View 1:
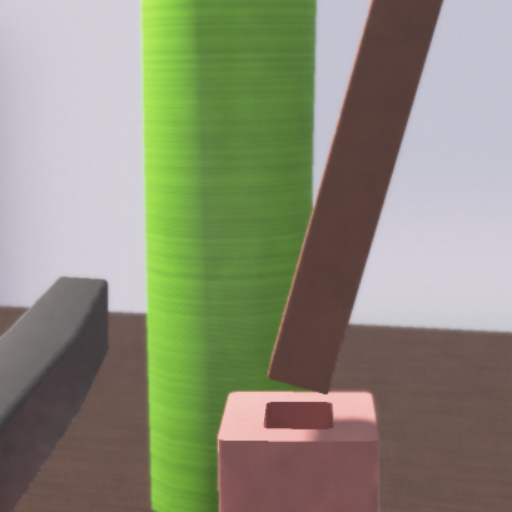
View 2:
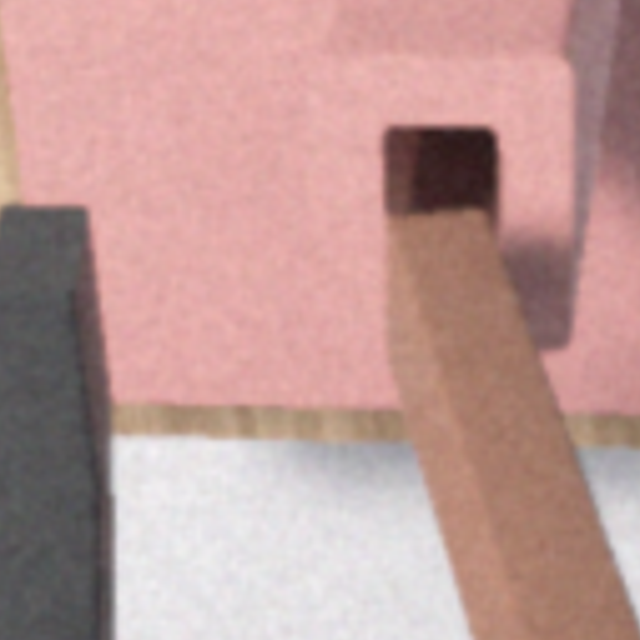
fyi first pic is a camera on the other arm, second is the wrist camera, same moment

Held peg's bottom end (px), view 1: (299, 372)
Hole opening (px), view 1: (299, 414)
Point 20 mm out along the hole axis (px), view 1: (298, 251)
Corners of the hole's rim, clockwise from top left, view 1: (266, 401), (332, 401), (334, 429), (262, 428)
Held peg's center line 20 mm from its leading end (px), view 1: (345, 211)
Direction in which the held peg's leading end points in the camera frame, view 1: [-0.25, 0.93, 0.27]
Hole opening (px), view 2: (442, 208)
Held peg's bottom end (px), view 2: (436, 287)
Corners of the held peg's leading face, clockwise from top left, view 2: (384, 218), (488, 208), (487, 354), (386, 363)
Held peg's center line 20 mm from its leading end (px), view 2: (488, 443)
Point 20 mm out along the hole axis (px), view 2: (411, 345)
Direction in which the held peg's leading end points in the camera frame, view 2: [-0.16, -0.66, 0.73]
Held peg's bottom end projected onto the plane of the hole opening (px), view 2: (445, 248)
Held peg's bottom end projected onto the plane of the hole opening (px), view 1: (299, 421)
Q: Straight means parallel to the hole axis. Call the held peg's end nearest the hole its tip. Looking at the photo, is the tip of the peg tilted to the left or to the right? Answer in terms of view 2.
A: To the left.
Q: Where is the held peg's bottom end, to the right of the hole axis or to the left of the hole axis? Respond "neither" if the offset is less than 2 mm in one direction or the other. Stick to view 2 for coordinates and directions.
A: neither
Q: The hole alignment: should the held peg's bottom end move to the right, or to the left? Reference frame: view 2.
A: Left
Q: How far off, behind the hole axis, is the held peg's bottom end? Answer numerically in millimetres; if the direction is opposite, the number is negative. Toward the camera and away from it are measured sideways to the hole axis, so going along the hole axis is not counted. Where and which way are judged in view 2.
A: 3.0
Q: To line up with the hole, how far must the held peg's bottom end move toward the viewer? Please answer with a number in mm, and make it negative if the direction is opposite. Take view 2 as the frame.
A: 3.0
